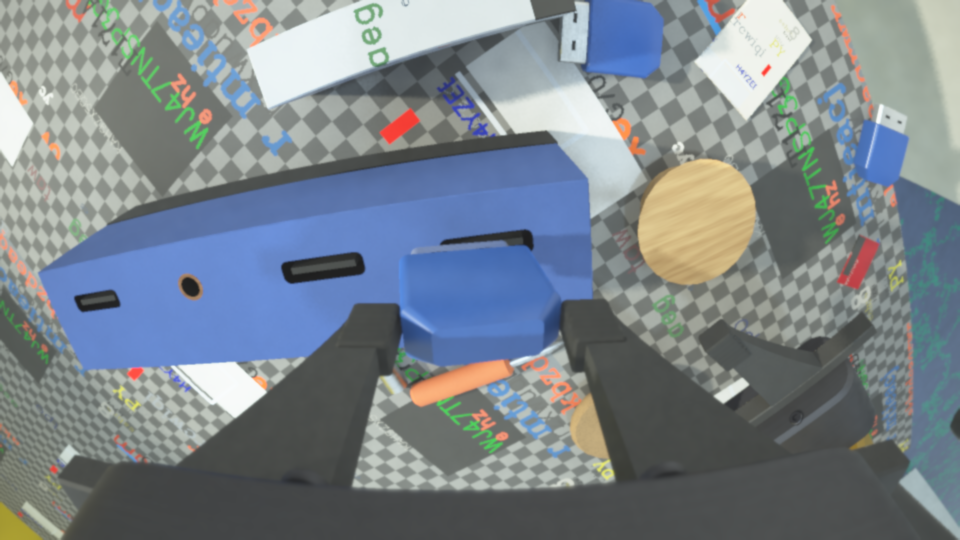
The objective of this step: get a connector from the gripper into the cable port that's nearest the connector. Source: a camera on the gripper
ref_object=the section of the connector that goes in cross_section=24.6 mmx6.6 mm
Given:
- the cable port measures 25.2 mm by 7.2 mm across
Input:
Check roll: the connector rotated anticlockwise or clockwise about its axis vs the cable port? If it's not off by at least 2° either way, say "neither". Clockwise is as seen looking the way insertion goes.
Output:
Clockwise
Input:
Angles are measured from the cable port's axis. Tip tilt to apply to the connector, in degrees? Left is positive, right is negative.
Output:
-8°
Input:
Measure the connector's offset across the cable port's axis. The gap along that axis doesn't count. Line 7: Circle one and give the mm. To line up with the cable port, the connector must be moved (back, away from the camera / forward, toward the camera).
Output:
Back, away from the camera, 1.2 mm
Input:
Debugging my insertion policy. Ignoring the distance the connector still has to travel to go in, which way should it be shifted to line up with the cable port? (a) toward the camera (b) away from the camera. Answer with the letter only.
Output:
b
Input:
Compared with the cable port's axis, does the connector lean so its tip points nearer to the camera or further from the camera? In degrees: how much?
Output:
0°
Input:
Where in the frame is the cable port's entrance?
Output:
[486, 246]
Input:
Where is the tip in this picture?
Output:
[460, 255]
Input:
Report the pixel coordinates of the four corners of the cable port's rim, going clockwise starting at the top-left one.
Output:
[438, 240], [532, 228], [534, 252], [442, 264]
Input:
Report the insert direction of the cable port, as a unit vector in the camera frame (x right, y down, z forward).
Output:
[-0.02, -0.44, 0.90]
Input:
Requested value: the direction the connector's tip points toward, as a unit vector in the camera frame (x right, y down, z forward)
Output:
[-0.16, -0.42, 0.89]
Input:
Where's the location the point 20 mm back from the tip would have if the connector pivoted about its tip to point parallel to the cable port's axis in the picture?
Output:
[458, 293]
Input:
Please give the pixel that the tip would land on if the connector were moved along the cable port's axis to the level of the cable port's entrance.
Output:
[460, 243]
